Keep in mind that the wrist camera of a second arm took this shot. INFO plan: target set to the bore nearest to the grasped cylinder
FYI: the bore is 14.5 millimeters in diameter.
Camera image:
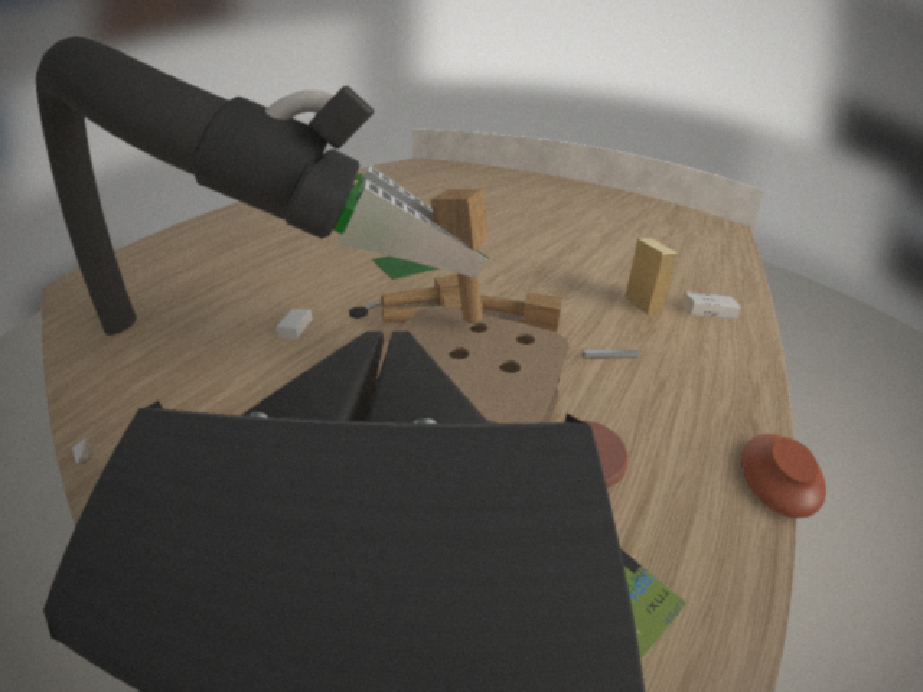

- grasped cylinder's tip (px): (472, 319)
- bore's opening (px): (478, 327)
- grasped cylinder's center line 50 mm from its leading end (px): (465, 257)
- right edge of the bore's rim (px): (487, 327)
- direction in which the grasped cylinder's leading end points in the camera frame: [0.11, 0.81, 0.58]
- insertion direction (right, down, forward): [-0.02, 0.82, 0.57]
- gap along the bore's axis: 7 mm
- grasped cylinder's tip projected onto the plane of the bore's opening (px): (472, 327)

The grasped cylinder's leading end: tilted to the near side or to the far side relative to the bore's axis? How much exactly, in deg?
far side, 1°

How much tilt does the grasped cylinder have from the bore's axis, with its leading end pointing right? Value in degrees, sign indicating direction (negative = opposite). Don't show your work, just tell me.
8

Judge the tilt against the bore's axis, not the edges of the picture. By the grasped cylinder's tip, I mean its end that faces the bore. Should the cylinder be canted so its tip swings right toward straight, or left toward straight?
Left
